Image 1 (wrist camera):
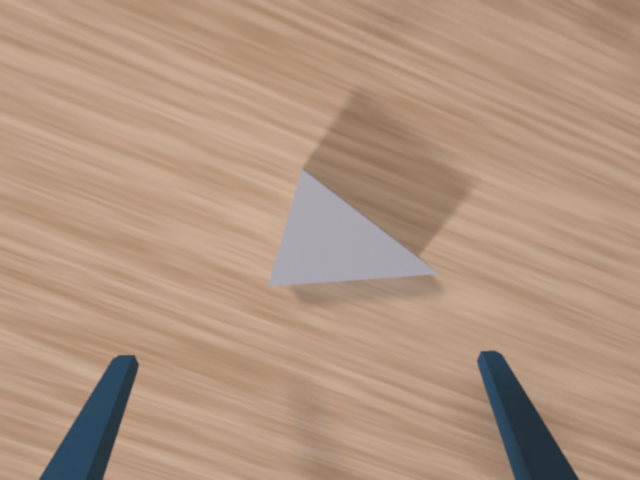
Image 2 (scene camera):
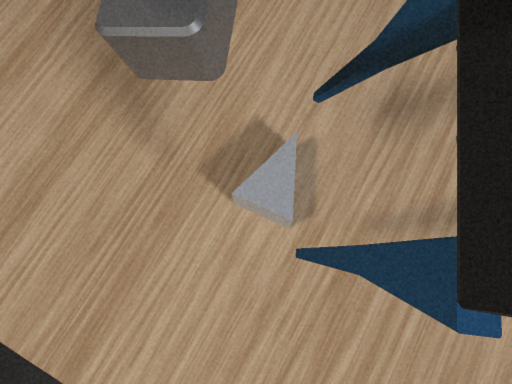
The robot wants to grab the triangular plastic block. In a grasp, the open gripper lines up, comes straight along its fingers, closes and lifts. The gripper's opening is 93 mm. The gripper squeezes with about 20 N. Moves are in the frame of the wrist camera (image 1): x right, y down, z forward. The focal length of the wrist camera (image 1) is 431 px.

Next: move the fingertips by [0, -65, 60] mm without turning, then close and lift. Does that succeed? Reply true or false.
false

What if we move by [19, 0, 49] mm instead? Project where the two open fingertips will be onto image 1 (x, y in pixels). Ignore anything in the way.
[239, 324] and [480, 322]

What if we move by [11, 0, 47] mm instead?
[219, 325] and [463, 323]
